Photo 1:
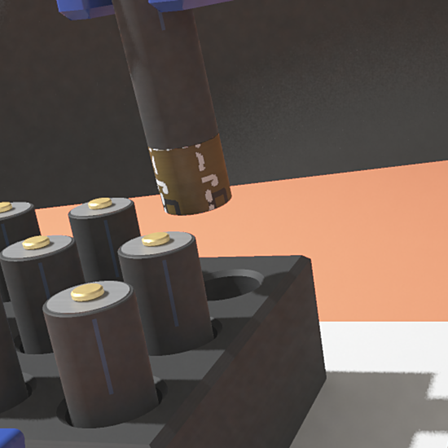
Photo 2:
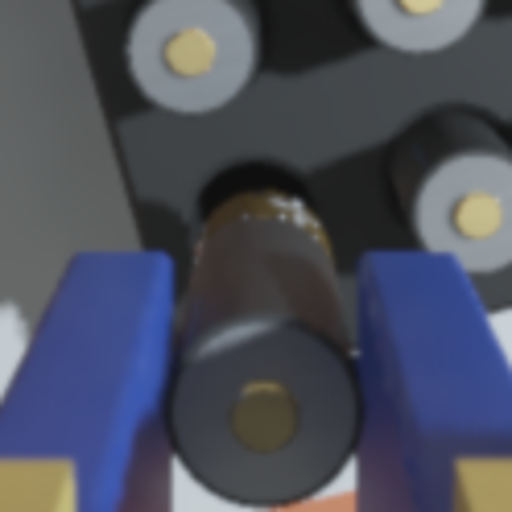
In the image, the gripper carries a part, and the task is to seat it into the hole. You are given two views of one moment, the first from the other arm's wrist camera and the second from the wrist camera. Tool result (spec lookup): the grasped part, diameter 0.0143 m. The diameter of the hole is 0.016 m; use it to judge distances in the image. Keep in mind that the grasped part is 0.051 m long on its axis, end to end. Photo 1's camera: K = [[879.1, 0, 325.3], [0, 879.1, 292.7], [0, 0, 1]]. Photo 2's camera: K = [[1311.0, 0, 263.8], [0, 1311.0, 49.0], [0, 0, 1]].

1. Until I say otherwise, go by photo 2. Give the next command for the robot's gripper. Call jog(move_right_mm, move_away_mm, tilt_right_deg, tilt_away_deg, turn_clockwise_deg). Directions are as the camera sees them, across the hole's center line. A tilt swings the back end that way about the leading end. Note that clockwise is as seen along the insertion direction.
jog(-1.0, 1.9, 0, 4, 0)
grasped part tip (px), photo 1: x=198, y=204
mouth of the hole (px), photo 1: x=222, y=284
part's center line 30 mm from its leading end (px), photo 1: x=164, y=58
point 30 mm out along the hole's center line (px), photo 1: x=198, y=147
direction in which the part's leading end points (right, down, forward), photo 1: [0.15, 0.89, 0.42]
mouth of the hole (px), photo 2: x=254, y=227
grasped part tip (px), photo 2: x=262, y=255
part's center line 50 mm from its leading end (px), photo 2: x=264, y=413
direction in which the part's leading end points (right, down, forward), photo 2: [0.00, -0.06, 1.00]
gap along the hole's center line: 18.6 mm
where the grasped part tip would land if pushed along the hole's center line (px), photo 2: x=263, y=211
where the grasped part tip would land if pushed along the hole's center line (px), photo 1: x=213, y=287

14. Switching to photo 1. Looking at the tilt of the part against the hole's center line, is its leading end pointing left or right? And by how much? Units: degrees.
right, 2.7°

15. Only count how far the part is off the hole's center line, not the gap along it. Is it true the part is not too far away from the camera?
Yes
